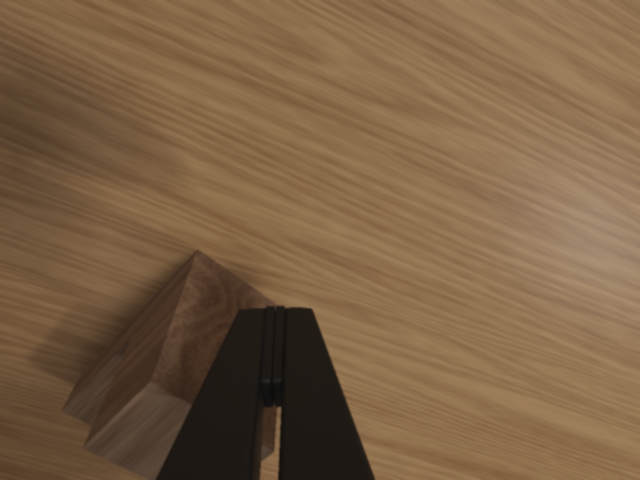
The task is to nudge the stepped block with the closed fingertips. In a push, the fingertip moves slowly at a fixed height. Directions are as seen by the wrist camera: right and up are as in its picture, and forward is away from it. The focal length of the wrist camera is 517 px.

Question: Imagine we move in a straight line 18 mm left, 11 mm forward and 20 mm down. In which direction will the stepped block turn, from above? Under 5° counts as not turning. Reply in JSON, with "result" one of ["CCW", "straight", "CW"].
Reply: {"result": "straight"}

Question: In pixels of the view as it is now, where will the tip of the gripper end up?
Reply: [217, 383]

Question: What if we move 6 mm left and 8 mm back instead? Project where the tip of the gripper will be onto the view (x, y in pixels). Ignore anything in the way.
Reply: [248, 322]

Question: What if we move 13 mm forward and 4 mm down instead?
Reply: [280, 327]
